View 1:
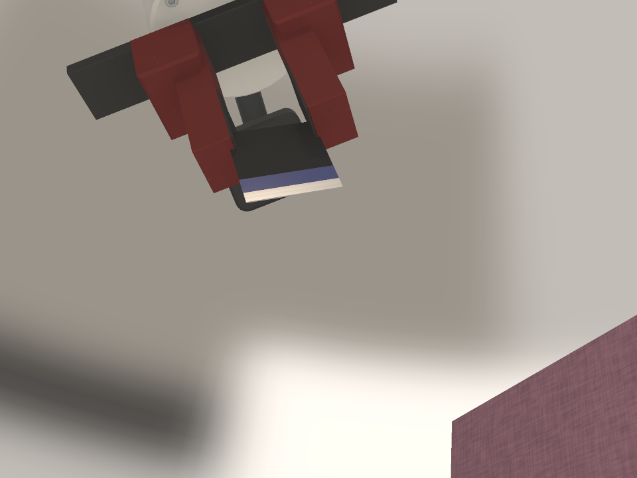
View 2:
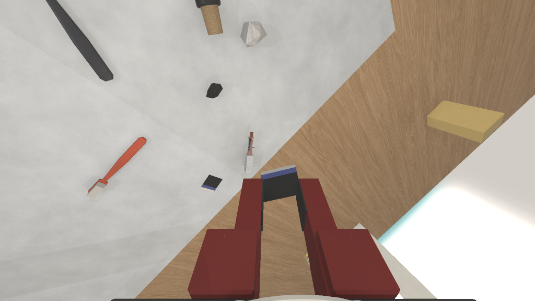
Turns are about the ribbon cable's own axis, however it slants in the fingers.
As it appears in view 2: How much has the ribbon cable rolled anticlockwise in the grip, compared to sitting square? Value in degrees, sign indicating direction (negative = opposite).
17
